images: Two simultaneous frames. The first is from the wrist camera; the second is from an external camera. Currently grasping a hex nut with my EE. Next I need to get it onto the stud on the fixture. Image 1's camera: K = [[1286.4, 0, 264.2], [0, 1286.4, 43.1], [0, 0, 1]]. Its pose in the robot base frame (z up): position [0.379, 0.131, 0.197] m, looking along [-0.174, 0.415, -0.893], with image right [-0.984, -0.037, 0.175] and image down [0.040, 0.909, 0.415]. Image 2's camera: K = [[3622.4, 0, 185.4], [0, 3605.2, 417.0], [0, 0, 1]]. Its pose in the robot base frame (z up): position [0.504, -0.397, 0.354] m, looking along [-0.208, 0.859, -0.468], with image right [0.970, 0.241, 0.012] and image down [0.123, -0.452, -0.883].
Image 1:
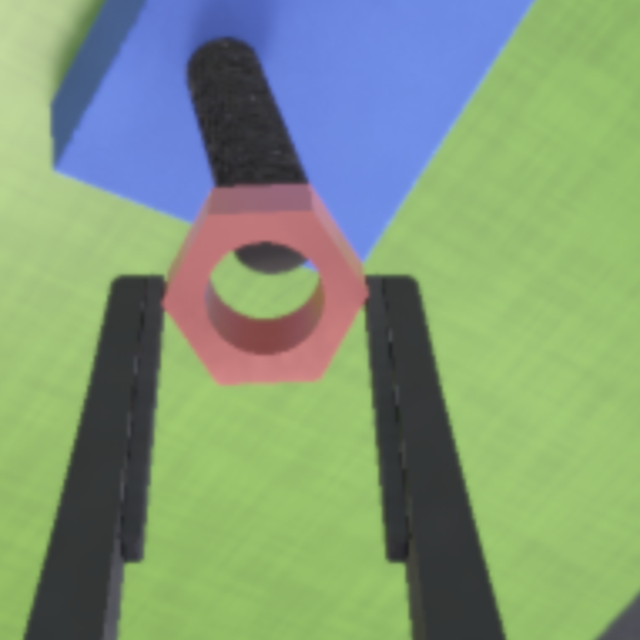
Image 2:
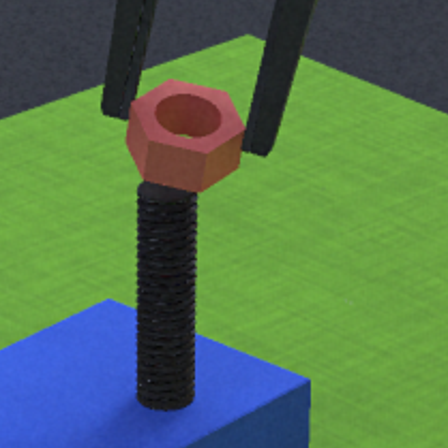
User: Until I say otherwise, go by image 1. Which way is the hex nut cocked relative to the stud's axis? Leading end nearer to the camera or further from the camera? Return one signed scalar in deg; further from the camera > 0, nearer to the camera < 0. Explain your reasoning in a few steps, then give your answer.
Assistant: If it were straight, the hex nut would be seen about 36° from end-on
It's seen about 20° from end-on
Its rear end leans 36 - 20 = 16° nearer to the camera, so its leading end points further from the camera
Answer: 16
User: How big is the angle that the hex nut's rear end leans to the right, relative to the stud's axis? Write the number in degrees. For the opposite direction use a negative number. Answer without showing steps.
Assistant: -6
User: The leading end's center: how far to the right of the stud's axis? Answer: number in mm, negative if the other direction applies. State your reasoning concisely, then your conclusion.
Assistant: Leading end at [264, 265], stud at [278, 236]
Gap along the axis ≈ 7.1 mm
Pushed straight on, it lands at [254, 231]
Its miss has a component of 21.2 px to the left
Scale that way ≈ 8.35 px/mm
Offset = 21.2 / 8.35 = 2.5 mm
Answer: -2.5
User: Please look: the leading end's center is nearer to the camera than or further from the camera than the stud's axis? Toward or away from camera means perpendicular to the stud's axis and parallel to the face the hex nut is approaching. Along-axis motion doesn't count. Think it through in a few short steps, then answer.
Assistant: Image 1: leading end at [264, 265], stud at [278, 236]
Image 2: leading end at [181, 156], stud at [167, 187]
Let g be the gap along the axis, d the offset away from image 1's camera, and s the offset to the right in image 1
s ≈ -2.5 mm
In image 1 it looks 2.7 mm out along the axis: 0.57 g + 0.82 d + 0.01 s = 2.7
In image 2 it looks 5.9 mm out along the axis: 0.91 g + 0.41 d - 0.02 s = 5.9
Solving: g = 7.2 mm, d = -1.7 mm
Answer: Nearer
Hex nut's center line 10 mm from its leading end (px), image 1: [264, 298]
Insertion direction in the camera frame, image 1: [-0.17, -0.41, 0.89]
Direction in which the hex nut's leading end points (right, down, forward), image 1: [0.00, -0.18, 0.98]
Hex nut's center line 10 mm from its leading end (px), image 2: [188, 116]
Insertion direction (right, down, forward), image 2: [-0.01, 0.88, 0.47]
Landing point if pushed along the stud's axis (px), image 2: [181, 190]
